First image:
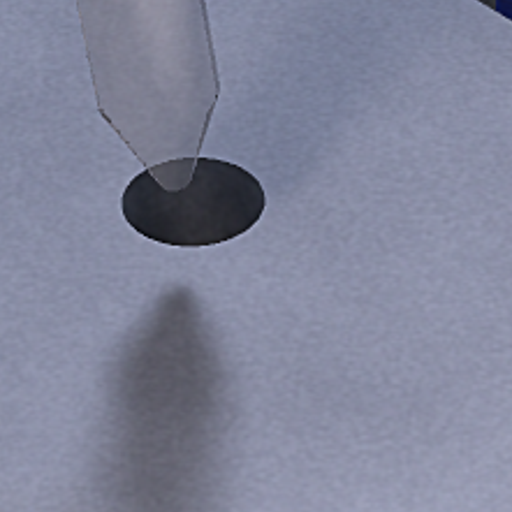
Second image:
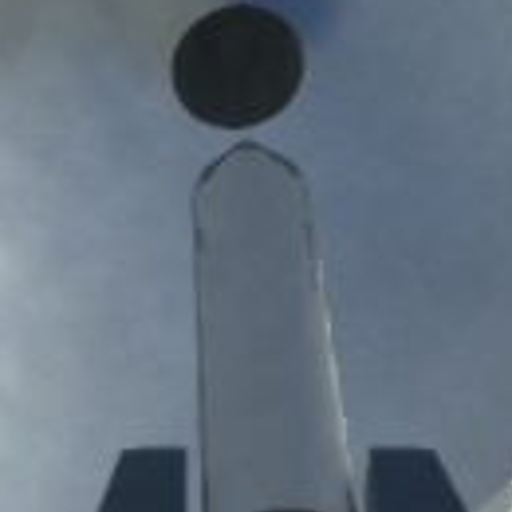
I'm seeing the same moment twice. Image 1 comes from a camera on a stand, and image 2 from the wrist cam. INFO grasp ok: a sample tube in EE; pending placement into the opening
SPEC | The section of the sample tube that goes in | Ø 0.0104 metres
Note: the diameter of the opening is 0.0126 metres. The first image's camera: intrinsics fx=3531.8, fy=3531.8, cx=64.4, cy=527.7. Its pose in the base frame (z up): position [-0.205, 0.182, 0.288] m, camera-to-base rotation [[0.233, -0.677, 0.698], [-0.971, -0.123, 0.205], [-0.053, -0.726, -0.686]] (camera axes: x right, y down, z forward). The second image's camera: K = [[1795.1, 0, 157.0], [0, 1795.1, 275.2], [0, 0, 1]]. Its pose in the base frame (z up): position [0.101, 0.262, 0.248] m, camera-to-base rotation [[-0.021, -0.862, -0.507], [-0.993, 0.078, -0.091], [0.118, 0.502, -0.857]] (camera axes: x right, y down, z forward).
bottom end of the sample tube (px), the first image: (175, 181)
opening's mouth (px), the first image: (193, 201)
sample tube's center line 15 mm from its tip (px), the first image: (147, 38)
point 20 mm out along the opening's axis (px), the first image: (186, 12)
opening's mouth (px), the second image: (237, 68)
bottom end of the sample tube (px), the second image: (246, 151)
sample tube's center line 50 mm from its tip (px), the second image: (277, 496)
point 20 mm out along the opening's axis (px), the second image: (275, 164)
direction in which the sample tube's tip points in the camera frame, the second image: [0.00, -0.52, 0.85]
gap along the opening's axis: 6 mm
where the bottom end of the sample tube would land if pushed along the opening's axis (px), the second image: (235, 121)
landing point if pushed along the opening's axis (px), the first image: (177, 239)
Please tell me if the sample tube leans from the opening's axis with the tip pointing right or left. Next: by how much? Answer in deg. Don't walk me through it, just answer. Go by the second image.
right, 6.8°
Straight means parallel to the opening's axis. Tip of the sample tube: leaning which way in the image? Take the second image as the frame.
Right
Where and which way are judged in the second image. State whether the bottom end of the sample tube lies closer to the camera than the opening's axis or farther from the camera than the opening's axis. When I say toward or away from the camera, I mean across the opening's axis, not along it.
farther
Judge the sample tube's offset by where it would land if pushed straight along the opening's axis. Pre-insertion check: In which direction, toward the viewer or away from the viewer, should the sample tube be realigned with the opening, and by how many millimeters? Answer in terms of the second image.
Toward the viewer, 5 mm
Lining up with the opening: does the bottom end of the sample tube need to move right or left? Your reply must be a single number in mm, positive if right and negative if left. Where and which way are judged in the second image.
2
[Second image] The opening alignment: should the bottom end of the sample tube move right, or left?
right
